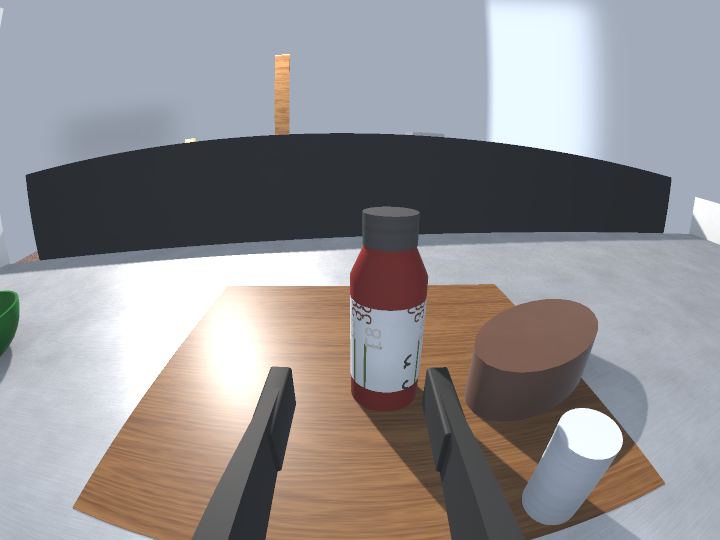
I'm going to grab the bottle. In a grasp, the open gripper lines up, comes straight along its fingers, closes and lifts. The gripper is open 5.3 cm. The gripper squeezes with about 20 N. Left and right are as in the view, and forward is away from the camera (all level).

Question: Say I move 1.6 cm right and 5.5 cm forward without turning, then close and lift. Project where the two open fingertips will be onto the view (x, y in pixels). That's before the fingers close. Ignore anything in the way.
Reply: (339, 322) and (435, 322)

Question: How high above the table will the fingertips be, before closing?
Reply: 4.9 cm

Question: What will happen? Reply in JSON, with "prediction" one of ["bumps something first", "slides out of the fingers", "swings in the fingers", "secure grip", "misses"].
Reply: {"prediction": "secure grip"}
